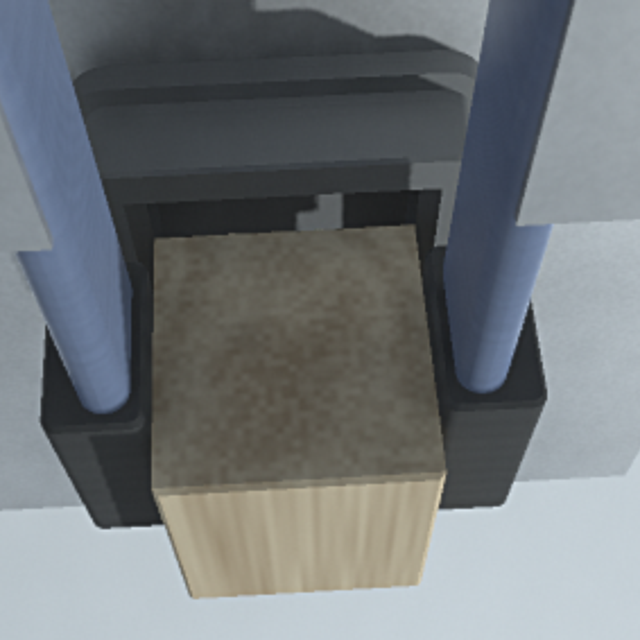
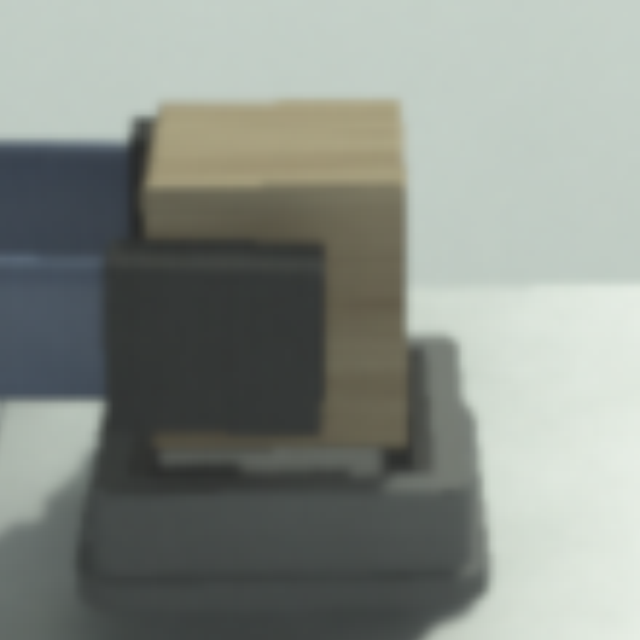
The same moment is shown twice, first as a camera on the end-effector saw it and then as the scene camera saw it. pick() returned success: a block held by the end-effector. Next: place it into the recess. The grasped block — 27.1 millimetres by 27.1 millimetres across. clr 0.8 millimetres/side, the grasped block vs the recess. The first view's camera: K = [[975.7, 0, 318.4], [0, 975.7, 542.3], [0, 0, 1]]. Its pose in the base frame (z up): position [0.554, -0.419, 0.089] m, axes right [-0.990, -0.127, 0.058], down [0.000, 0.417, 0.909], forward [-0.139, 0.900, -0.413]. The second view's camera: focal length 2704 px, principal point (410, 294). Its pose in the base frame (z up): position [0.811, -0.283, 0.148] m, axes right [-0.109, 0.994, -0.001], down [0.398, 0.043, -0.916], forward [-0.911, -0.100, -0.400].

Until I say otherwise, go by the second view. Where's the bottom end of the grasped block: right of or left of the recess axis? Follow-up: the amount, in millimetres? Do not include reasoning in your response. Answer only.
Right, 0.1 mm

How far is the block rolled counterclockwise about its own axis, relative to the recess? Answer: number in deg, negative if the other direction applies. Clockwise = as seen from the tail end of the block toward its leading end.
0
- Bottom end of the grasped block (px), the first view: (289, 309)
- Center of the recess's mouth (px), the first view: (289, 299)
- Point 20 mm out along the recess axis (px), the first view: (297, 446)
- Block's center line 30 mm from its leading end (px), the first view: (302, 543)
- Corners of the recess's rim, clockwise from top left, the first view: (145, 217), (421, 203), (402, 363), (183, 375)
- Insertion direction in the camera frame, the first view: [-0.06, -0.91, 0.41]
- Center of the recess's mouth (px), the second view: (283, 408)
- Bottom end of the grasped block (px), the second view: (283, 396)
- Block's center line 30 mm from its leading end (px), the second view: (277, 144)
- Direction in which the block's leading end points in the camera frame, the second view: [0.00, 0.92, 0.40]
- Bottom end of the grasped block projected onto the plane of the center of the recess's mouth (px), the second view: (284, 409)
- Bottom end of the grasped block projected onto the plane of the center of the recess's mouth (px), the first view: (288, 299)

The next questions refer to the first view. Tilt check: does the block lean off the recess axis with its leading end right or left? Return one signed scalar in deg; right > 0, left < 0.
0
